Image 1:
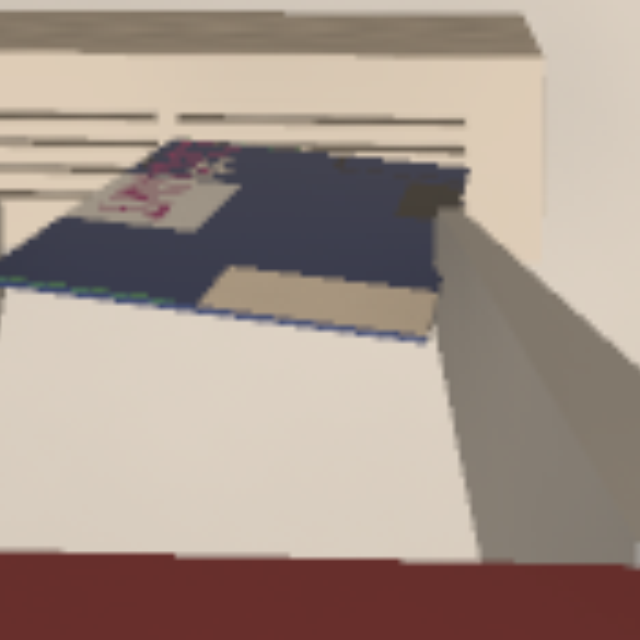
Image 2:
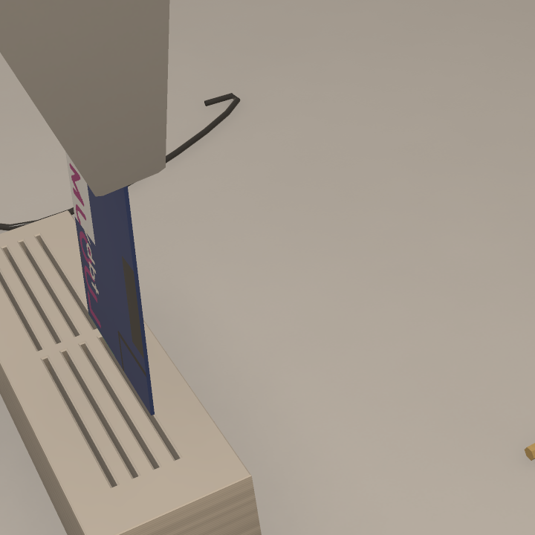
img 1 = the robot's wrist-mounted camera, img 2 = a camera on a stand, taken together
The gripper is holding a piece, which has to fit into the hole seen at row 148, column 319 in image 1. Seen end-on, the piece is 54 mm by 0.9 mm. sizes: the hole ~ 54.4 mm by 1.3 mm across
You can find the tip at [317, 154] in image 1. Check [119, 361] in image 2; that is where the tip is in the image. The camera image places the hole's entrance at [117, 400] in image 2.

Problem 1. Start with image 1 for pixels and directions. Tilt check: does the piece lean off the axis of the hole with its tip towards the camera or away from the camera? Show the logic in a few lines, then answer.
Tip at [317, 154]
50 mm back along its center line: [257, 227]
If it were straight, that would be at [301, 270]
The difference has a component of 33.6 px towards the camera
At about 6.62 px/mm, that's 33.6 / 6.62 = 5.1 mm
Its tail end leans asin(5.1 / 50) = 6° that way, so its tip points away from the camera
Answer: away

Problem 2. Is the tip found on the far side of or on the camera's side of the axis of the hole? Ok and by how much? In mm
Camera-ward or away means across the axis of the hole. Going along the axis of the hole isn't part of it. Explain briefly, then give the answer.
Image 1: tip at [317, 154], hole at [319, 148]
Image 2: tip at [119, 361], hole at [117, 400]
Let g be the gap along the axis, d the offset away from image 1's camera, and s the offset to the right in image 1
s ≈ -0.2 mm
In image 1 it looks 1.2 mm out along the axis: 0.32 g + 0.95 d = 1.2
In image 2 it looks 9.4 mm out along the axis: 0.75 g - 0.04 d - 0.66 s = 9.4
Solving: g = 12.2 mm, d = -2.8 mm
Answer: 2.8 mm to the camera's side

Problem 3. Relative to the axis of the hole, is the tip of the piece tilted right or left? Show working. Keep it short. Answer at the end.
Tip at [317, 154]
50 mm back along its center line: [257, 227]
If it were straight, that would be at [301, 270]
The difference has a component of 49.7 px left
At about 7.06 px/mm, that's 49.7 / 7.06 = 7.0 mm
Its tail end leans asin(7.0 / 50) = 8° that way, so its tip points right
Answer: right

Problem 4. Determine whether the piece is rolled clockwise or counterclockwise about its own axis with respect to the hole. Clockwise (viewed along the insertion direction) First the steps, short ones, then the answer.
Across its tip, its midline runs from [181, 140] to [461, 168]
Matched to the hole, that would run from [180, 146] to [461, 162]
So it's rolled about 3° clockwise
Answer: clockwise
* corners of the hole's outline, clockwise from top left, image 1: [183, 142], [459, 147], [459, 154], [183, 148]
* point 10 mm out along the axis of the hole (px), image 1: [316, 165]
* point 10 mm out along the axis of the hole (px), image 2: [109, 371]
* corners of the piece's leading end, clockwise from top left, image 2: [90, 317], [93, 316], [152, 412], [149, 413]
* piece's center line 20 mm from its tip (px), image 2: [109, 290]
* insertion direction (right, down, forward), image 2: [0.11, 0.80, 0.59]
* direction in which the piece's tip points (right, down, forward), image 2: [0.05, 0.89, 0.45]
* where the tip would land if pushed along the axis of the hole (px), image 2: [127, 396]
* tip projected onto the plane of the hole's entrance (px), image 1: [319, 133]

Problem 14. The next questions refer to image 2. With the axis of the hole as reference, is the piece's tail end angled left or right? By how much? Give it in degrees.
5 degrees right

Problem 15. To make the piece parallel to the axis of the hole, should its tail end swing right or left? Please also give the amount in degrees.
5 degrees left
